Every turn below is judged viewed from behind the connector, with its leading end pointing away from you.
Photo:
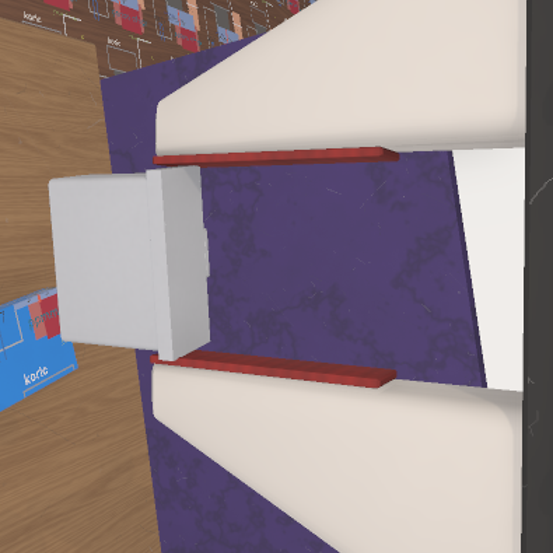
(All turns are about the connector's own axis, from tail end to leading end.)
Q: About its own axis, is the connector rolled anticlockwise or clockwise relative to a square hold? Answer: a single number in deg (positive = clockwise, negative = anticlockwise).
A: -8

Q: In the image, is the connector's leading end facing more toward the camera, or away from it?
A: Away
